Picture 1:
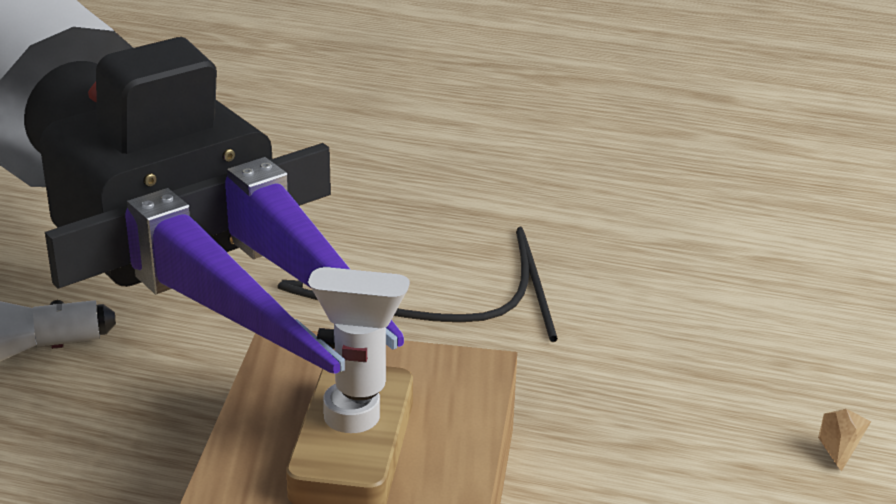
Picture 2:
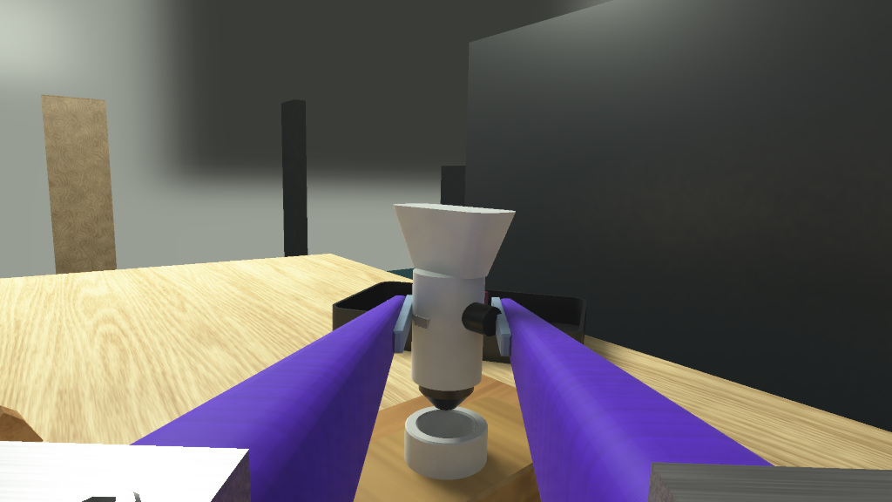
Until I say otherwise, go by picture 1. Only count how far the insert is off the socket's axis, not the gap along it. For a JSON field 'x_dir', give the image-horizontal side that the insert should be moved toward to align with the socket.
left
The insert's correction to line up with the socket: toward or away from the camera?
Away
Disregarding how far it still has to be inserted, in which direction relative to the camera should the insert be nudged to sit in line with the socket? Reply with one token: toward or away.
away
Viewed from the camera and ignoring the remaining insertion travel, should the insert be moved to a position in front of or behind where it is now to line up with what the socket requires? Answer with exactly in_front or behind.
behind
